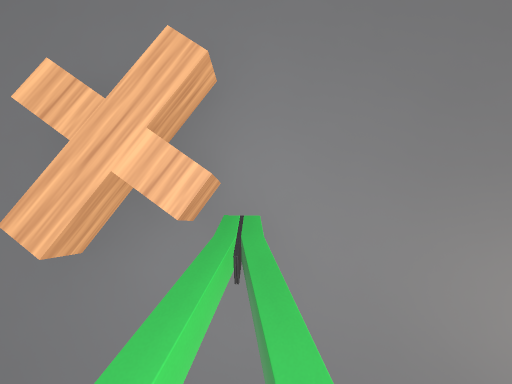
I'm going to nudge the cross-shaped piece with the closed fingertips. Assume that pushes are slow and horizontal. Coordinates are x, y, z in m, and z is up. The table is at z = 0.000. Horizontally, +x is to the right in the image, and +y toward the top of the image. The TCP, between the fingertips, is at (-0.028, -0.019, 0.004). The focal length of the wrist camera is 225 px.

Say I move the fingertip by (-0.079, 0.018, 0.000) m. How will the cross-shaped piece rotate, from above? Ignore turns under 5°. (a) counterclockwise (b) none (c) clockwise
c

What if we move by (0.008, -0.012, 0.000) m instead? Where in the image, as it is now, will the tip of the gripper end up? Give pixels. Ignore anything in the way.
(256, 249)

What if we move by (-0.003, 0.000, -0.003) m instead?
(237, 227)

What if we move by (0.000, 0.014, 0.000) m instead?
(242, 202)

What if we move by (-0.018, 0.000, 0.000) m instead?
(211, 227)
